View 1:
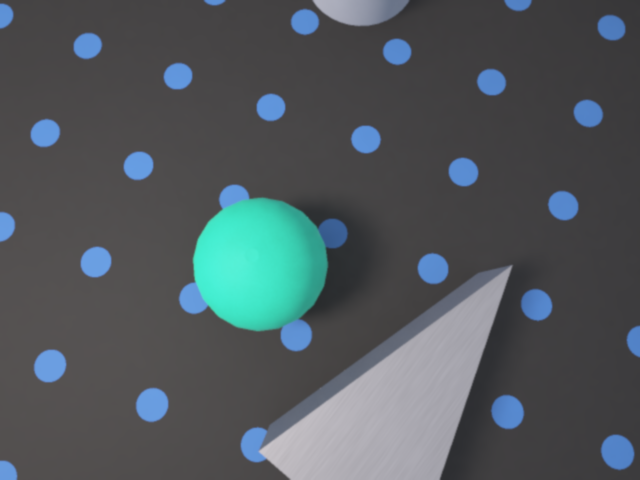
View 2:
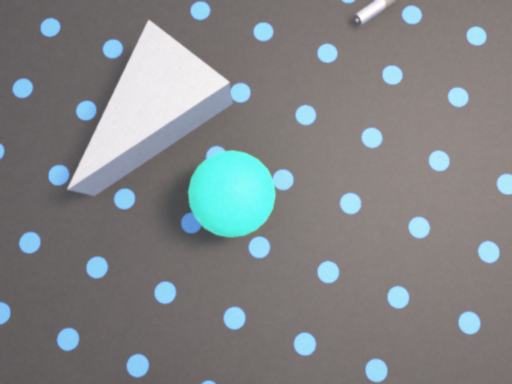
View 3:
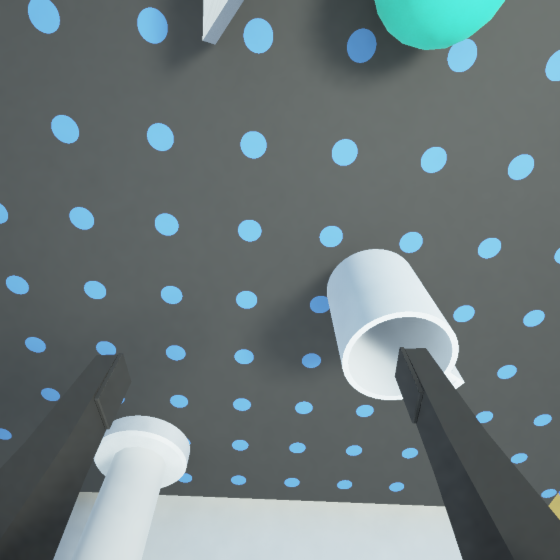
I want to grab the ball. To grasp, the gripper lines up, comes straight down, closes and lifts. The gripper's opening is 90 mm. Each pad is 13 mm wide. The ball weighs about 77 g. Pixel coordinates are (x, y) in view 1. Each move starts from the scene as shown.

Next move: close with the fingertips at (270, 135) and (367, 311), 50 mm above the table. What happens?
The fingers miss it, and close on air.

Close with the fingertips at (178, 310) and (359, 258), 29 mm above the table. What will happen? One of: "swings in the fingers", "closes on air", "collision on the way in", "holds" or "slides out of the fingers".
holds

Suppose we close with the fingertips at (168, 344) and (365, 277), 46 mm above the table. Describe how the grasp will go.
It slips out as the fingers close.

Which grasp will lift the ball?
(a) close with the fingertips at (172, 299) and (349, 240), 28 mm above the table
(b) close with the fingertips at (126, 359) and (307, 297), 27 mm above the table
(a)
